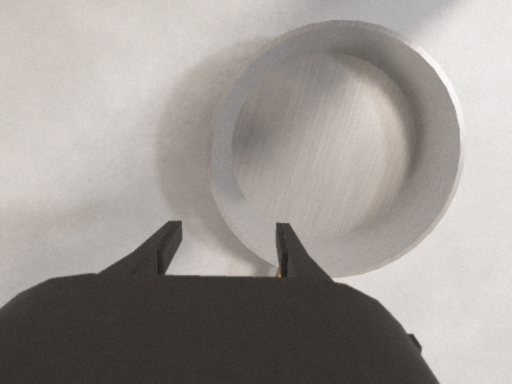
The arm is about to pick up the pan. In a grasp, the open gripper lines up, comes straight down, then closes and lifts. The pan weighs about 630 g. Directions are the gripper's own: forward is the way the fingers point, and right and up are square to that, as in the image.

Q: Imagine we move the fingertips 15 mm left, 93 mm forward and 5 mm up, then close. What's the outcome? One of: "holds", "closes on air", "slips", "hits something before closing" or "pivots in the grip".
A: pivots in the grip
